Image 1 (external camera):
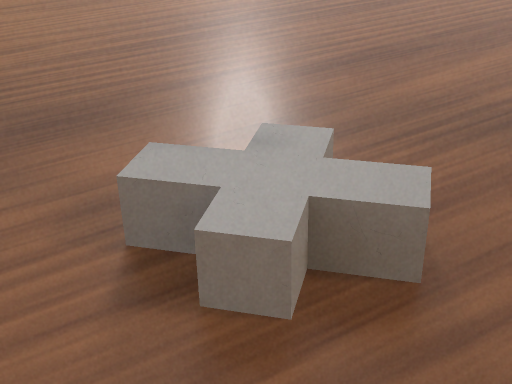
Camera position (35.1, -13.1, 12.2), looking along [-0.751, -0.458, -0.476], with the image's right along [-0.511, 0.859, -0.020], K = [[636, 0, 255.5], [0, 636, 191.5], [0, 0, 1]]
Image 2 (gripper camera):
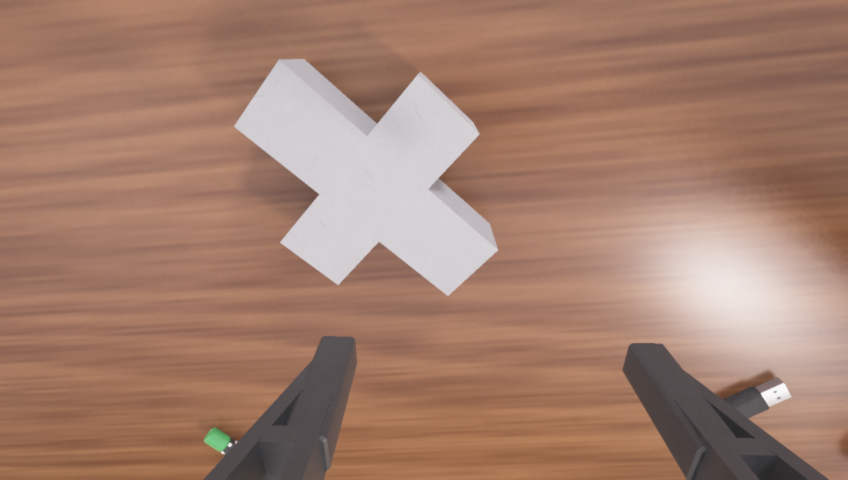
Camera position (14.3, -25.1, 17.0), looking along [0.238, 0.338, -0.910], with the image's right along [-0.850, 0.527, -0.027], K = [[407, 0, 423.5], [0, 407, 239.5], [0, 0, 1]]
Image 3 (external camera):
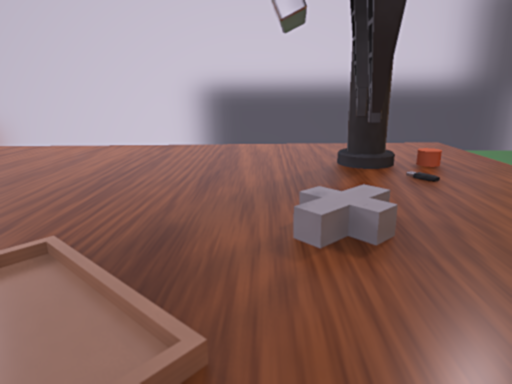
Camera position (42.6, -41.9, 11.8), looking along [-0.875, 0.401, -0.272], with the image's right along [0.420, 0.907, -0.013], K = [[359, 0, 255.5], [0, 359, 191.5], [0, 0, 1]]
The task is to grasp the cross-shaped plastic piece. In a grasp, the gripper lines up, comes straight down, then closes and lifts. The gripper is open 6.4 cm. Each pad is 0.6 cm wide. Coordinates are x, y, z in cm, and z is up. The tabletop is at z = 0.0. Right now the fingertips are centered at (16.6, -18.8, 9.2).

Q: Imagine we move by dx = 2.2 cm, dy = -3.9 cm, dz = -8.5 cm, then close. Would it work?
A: Yes
